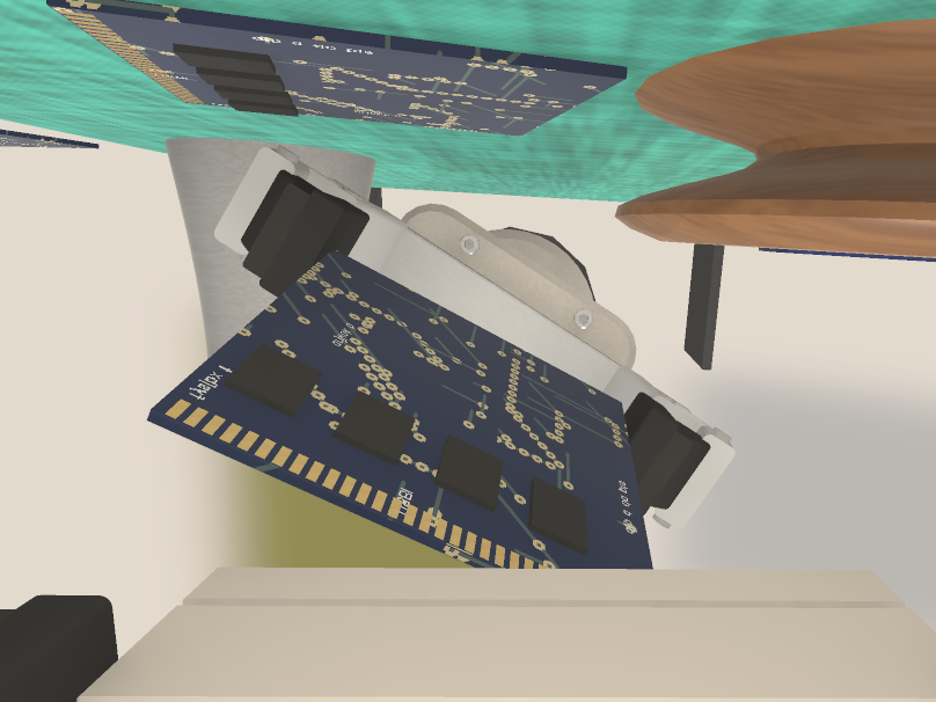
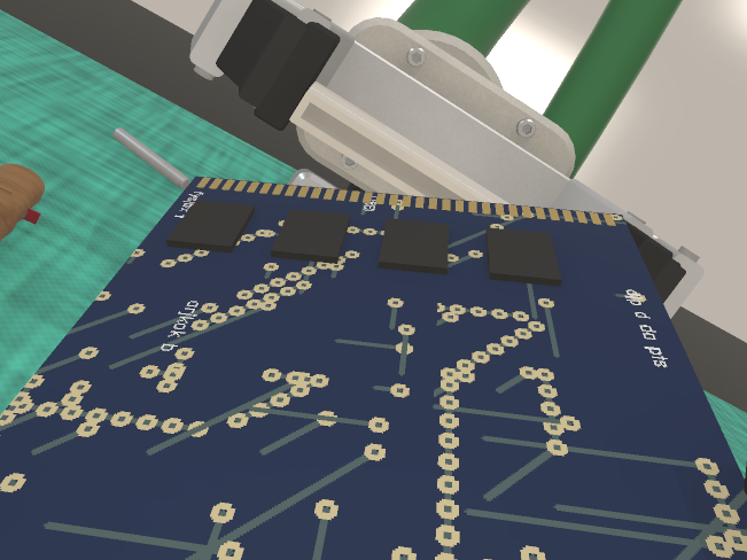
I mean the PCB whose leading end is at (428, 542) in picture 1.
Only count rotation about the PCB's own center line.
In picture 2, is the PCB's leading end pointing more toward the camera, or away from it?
away

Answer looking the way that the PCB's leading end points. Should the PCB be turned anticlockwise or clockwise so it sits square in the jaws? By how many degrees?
1.8° anticlockwise

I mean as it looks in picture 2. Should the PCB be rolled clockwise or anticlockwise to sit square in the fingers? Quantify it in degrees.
1.8° anticlockwise

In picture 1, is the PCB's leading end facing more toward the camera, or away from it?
toward
